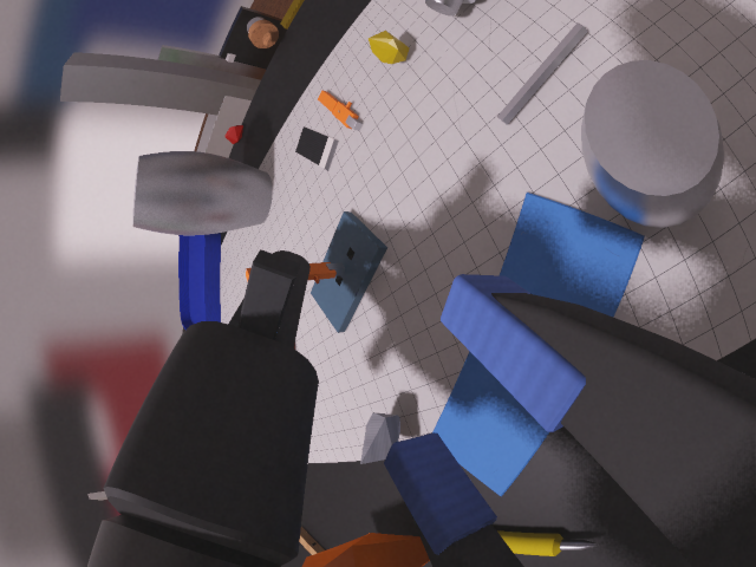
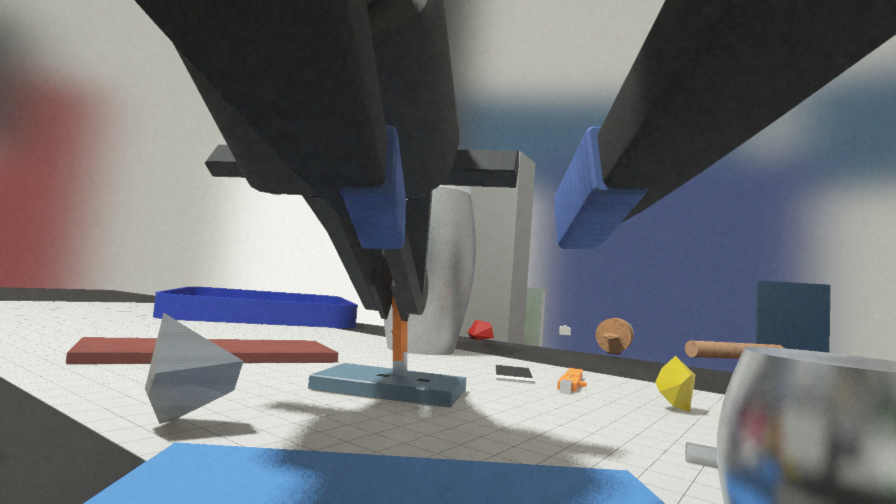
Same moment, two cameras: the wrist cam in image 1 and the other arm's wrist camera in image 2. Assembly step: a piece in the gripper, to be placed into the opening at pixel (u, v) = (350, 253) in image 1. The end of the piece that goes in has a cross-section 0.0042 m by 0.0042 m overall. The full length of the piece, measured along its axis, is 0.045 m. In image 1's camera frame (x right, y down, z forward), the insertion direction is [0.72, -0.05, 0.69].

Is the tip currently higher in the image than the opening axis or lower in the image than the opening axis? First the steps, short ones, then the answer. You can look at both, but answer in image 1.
Tip at (342, 269), opening at (350, 253)
Gap along the axis ≈ 0.5 mm
Pushed straight in, it lands at (343, 269)
Its miss has a component of 15.2 px down in the image
Scale that way ≈ 2.18 px/mm
Offset = 15.2 / 2.18 = 7.0 mm
Answer: lower
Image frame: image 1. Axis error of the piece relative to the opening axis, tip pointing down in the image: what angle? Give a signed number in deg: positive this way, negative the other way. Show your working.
Tip at (342, 269)
30 mm back along its center line: (281, 274)
If it were straight, that would be at (284, 270)
The difference has a component of 3.4 px down in the image
At about 2.41 px/mm, that's 3.4 / 2.41 = 1.4 mm
Its rear end leans asin(1.4 / 30) = 3° that way, so its tip points up in the image
Answer: -3
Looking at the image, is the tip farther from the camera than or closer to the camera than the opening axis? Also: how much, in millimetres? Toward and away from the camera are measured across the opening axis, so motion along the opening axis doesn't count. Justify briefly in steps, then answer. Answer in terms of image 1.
Image 1: tip at (342, 269), opening at (350, 253)
Image 2: tip at (400, 375), opening at (423, 380)
Let g be the gap along the axis, d the offset away from image 1's camera, and s the offset downward in image 1
s ≈ 7.0 mm
In image 1 it looks 3.7 mm out along the axis: 0.78 g + 0.63 d - 0.02 s = 3.7
In image 2 it looks 0.9 mm out along the axis: 0.98 g + 0.17 d - 0.07 s = 0.9
Solving: g = 0.5 mm, d = 5.5 mm
Answer: 5.5 mm farther
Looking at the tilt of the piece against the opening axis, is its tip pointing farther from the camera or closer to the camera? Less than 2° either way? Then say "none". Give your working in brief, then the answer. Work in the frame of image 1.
If it were straight, the piece would be seen about 52° from end-on
It's seen about 60° from end-on
Its rear end leans 60 - 52 = 8° farther from the camera, so its tip points closer to the camera
Answer: closer
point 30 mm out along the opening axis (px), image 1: (292, 253)
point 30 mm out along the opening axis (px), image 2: (430, 295)
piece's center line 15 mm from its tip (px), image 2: (400, 333)
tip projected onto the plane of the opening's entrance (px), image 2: (400, 377)
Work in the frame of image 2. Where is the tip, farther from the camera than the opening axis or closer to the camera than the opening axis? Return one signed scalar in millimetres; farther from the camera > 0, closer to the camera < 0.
2.5
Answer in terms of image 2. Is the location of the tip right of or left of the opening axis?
left
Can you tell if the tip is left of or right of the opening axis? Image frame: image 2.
left
